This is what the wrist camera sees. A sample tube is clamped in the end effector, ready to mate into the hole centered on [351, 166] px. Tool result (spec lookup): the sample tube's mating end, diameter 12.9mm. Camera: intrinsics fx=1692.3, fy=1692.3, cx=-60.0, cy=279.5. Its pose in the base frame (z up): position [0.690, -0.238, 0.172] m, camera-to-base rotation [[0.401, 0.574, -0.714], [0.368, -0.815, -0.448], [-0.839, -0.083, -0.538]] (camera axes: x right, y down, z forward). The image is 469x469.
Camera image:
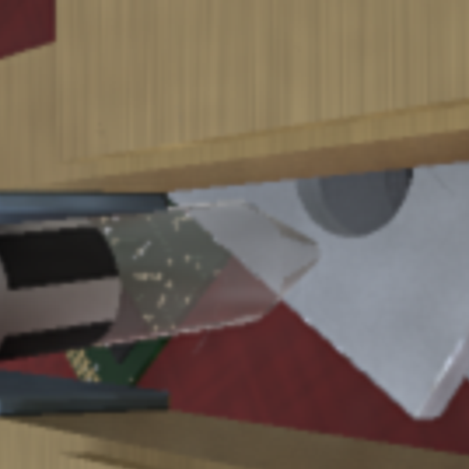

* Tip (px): [308, 253]
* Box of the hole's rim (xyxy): [294, 94, 413, 237]
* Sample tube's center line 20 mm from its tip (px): [180, 268]
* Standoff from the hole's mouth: 5 mm
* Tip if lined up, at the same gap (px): [321, 164]
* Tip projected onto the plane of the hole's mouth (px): [339, 253]

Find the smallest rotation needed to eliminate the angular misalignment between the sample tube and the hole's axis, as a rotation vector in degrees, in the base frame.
[-5, -1, 1]

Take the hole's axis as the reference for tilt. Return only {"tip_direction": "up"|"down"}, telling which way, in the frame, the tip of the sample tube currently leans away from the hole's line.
{"tip_direction": "up"}

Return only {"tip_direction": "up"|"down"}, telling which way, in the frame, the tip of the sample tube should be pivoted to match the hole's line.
{"tip_direction": "down"}

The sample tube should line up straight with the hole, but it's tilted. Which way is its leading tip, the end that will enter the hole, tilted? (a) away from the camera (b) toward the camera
b

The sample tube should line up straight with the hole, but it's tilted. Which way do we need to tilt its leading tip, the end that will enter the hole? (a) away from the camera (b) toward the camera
a

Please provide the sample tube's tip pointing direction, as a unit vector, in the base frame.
[-0.18, 0.09, -0.98]

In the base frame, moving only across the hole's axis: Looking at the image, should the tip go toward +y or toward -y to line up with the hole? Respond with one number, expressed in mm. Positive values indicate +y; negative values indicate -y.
+9

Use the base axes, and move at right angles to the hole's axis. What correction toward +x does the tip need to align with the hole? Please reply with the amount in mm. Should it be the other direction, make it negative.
-4
